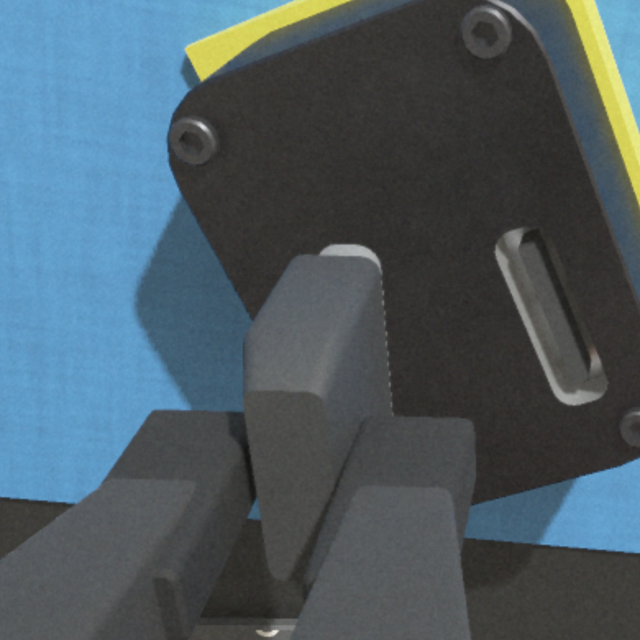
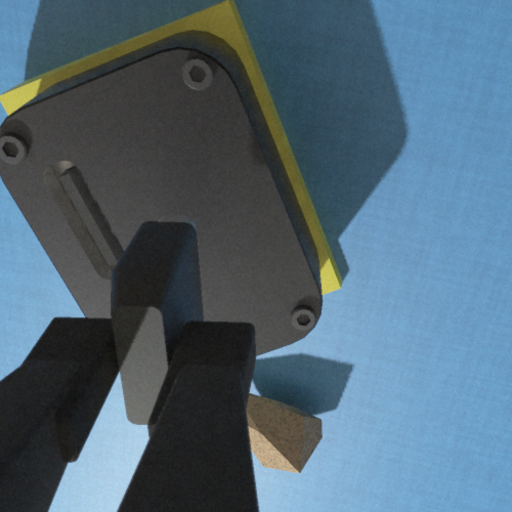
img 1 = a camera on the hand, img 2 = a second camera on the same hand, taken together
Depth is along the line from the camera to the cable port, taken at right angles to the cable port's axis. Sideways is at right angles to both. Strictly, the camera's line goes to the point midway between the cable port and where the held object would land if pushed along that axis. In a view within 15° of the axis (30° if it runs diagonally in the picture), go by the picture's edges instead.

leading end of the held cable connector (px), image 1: (357, 347)
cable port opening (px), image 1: (553, 319)
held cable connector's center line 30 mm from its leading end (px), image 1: (296, 488)
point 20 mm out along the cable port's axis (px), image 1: (532, 396)
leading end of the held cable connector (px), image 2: (182, 279)
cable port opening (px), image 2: (88, 223)
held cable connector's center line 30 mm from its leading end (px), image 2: (144, 367)
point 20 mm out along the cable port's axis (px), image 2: (62, 262)
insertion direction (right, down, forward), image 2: [-0.06, -0.53, 0.84]
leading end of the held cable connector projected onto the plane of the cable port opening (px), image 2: (192, 242)
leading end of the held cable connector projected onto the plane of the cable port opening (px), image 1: (393, 282)
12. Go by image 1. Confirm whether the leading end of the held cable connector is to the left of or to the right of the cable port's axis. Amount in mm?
left, 19.8 mm
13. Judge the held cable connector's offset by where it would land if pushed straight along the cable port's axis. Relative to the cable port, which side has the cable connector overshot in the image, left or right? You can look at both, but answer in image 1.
Left
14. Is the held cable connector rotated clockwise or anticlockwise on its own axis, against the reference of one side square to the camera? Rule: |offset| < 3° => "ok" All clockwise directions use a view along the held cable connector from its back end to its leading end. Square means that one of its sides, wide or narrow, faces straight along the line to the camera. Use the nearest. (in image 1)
anticlockwise
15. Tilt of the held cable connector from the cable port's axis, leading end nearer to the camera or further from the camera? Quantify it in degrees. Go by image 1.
further, 3°
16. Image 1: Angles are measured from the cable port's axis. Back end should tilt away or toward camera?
away
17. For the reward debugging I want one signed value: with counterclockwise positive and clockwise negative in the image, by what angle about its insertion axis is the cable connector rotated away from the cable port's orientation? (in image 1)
-21°
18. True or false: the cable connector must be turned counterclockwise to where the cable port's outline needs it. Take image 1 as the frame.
True
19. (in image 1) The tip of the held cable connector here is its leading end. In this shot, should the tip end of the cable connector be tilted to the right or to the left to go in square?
It should be tilted to the right.
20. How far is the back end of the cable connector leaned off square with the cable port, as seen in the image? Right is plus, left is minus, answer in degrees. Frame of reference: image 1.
3°
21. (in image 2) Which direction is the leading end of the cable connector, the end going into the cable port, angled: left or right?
right
